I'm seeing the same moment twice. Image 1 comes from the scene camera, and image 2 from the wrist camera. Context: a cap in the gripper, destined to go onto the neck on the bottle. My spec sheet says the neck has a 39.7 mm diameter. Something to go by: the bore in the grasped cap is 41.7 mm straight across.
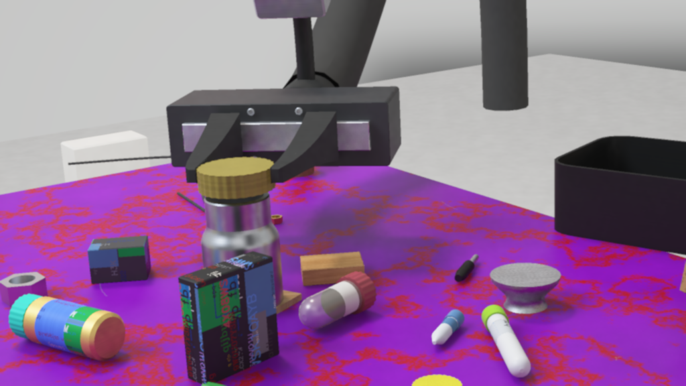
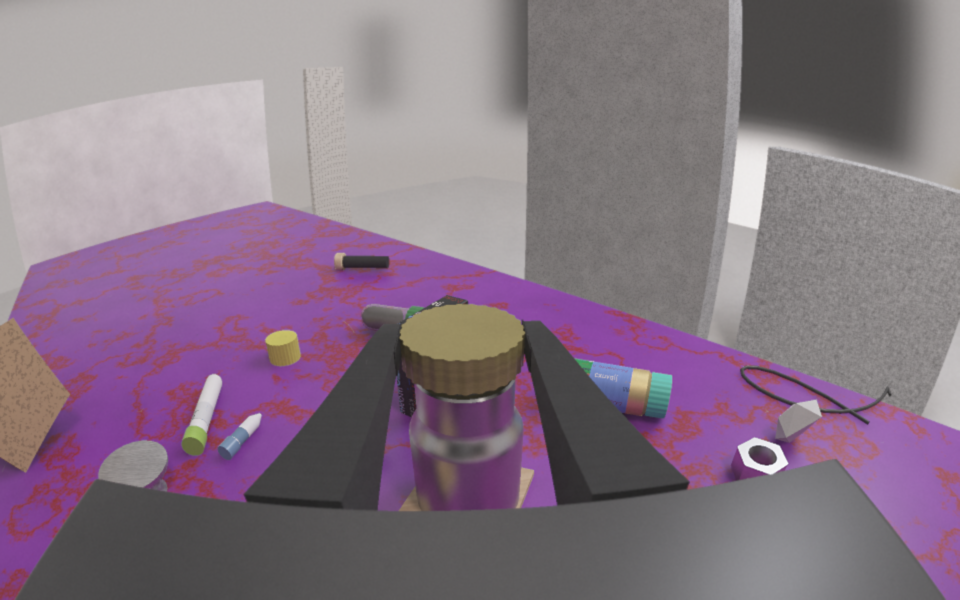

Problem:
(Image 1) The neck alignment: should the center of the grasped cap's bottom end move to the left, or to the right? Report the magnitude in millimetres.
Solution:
left, 0.6 mm

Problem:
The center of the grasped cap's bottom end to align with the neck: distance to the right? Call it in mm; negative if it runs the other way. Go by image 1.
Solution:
-0.6
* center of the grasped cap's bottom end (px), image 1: [237, 188]
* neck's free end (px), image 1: [236, 195]
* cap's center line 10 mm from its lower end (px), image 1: [235, 172]
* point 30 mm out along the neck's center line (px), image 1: [232, 147]
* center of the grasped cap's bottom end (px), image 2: [462, 360]
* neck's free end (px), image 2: [464, 371]
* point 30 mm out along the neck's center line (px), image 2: [463, 300]
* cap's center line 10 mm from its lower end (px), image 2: [462, 337]
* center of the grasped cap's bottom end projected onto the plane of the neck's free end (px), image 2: [463, 371]
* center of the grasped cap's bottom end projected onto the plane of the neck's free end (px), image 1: [237, 196]
